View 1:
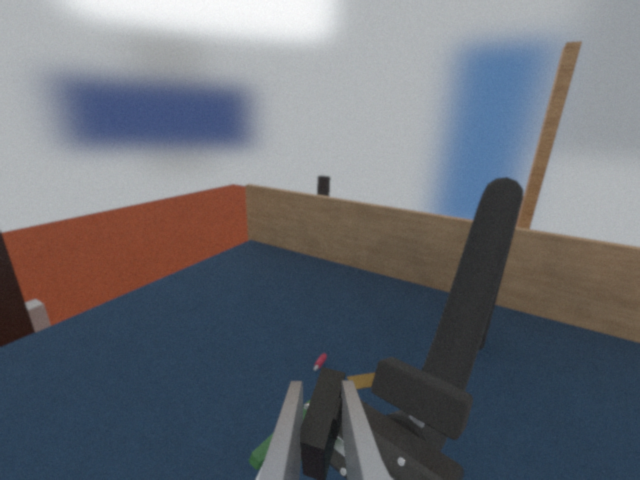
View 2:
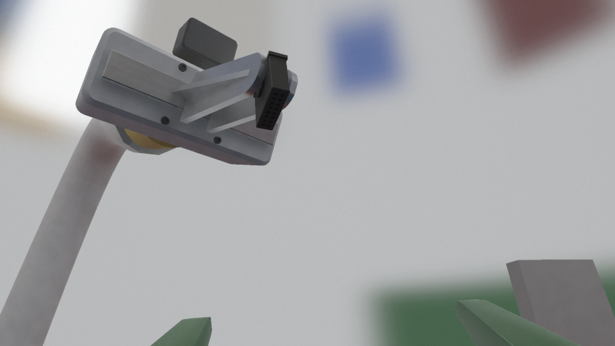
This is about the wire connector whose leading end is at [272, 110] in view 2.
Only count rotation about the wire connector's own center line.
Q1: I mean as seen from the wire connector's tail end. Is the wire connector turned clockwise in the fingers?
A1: Yes
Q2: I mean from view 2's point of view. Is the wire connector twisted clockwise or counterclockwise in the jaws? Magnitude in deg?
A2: 18° counterclockwise
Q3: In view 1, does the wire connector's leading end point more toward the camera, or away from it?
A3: Away
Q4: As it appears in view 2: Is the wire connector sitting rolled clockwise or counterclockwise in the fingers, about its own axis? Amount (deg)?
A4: 18° counterclockwise
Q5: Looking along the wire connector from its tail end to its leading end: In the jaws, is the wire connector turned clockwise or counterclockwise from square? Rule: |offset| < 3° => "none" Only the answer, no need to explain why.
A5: Clockwise
